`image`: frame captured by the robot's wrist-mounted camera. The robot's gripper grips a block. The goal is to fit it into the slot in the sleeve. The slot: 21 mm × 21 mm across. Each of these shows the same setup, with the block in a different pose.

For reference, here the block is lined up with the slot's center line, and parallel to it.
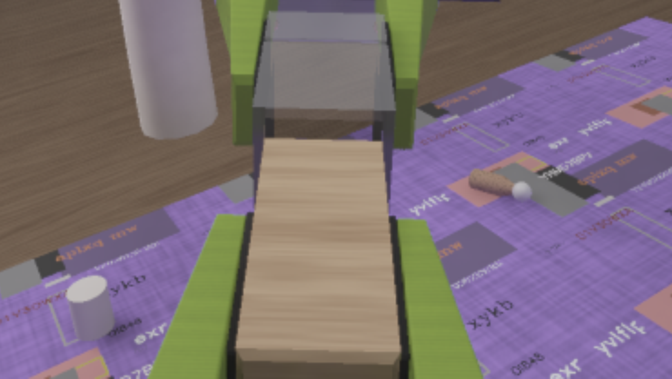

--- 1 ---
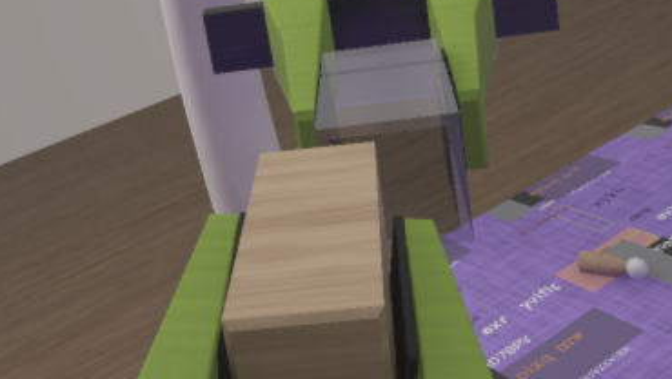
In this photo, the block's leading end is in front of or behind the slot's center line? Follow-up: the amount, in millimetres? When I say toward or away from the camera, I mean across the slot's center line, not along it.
2 mm behind
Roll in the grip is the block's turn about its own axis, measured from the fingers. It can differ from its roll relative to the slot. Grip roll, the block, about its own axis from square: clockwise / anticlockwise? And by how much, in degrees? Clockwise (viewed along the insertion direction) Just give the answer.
9 degrees anticlockwise
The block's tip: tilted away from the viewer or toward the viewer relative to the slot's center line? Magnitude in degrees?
0 degrees
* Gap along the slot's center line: 1 mm

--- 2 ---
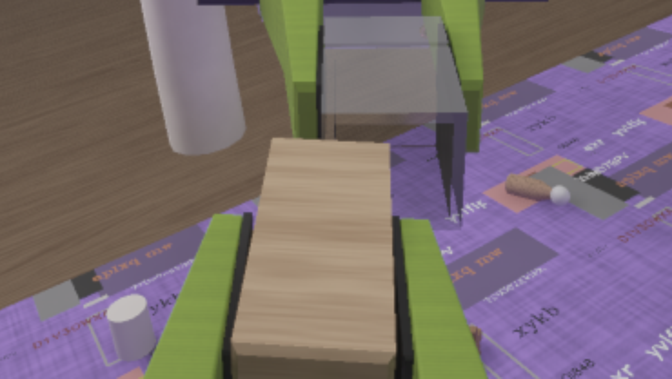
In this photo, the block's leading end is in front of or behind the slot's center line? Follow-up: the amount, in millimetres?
1 mm behind
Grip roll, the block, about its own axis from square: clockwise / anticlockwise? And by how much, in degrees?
0 degrees
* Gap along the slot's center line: 2 mm

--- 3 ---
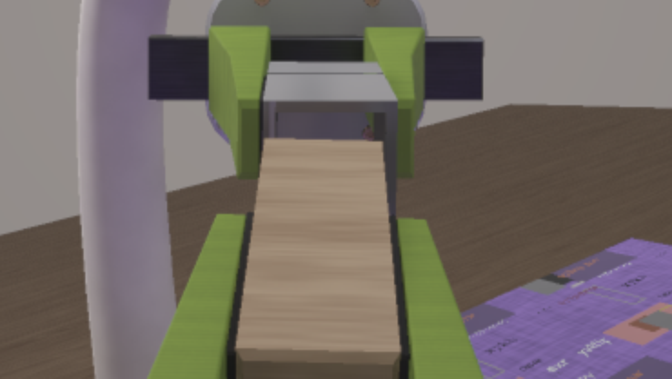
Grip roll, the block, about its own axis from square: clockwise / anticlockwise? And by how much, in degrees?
0 degrees
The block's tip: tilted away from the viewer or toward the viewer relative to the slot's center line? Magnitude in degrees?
19 degrees toward
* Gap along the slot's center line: 9 mm

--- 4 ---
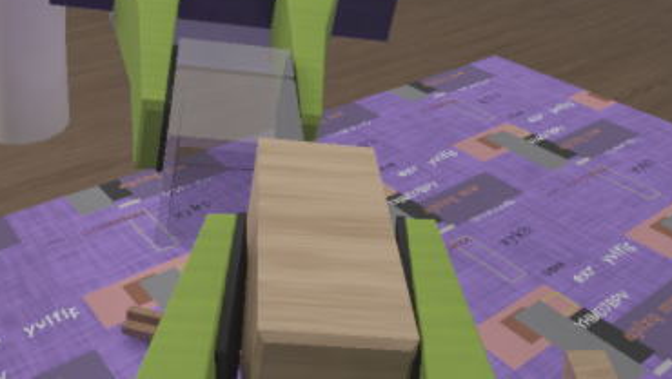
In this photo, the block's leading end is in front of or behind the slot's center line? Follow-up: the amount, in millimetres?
8 mm in front
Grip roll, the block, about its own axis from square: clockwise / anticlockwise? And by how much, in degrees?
7 degrees clockwise
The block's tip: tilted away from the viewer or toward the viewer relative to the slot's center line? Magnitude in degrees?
3 degrees away
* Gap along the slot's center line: 9 mm

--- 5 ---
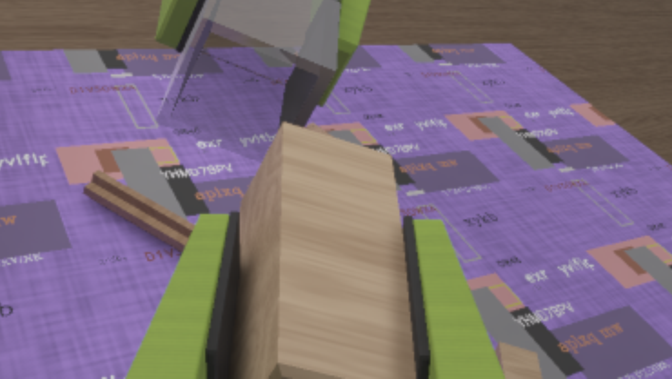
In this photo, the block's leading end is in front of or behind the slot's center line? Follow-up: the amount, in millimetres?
8 mm behind
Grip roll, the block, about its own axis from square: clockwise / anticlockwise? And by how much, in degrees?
22 degrees clockwise
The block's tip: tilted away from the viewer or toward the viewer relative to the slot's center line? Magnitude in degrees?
2 degrees toward
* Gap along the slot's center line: 9 mm

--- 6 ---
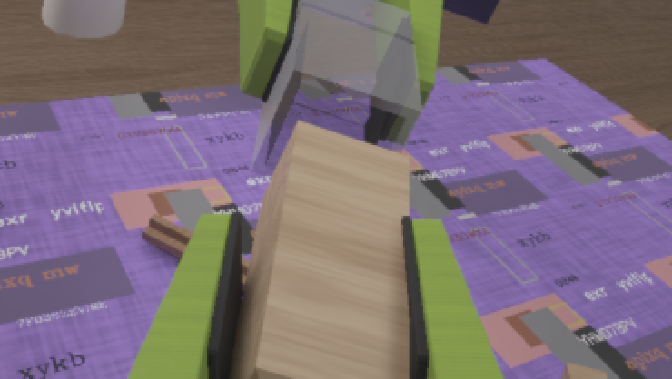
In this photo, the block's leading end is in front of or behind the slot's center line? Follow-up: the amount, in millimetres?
2 mm in front
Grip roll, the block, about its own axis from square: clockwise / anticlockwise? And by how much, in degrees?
18 degrees clockwise
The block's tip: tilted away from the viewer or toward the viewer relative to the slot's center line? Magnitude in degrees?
6 degrees toward
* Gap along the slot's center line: 11 mm

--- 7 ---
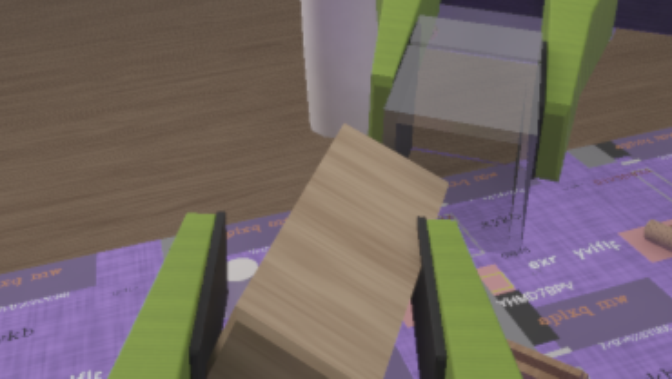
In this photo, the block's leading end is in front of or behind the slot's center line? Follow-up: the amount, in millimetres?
5 mm behind
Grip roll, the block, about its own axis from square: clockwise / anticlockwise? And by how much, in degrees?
21 degrees clockwise
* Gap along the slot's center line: 1 mm
